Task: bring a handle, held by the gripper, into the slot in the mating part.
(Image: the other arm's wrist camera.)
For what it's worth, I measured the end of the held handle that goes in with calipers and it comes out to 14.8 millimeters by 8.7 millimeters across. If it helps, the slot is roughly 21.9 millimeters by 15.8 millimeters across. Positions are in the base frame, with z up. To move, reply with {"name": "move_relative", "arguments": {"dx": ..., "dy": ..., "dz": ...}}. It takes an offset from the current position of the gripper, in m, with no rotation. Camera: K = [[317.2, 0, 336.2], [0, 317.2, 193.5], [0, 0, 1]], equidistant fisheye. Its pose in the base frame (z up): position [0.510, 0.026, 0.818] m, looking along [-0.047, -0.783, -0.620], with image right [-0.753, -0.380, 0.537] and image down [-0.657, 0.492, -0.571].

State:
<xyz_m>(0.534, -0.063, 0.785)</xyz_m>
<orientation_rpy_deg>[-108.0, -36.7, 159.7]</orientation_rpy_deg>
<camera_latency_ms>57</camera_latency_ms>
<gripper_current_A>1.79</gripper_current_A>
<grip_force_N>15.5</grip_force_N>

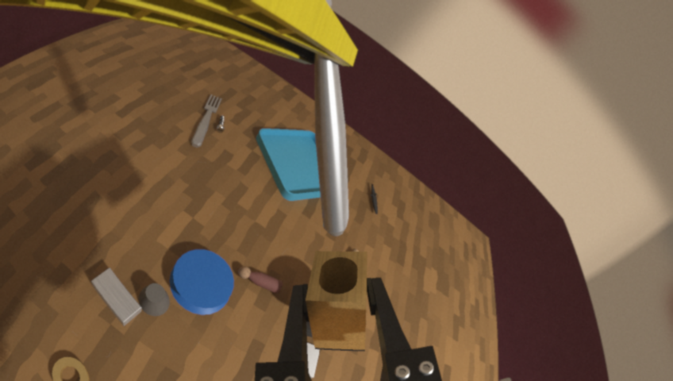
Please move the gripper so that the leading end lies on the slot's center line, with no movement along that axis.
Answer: {"name": "move_relative", "arguments": {"dx": 0.000, "dy": 0.002, "dz": 0.000}}
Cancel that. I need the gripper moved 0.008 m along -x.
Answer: {"name": "move_relative", "arguments": {"dx": -0.008, "dy": 0.000, "dz": 0.000}}
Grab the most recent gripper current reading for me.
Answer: 1.79 A
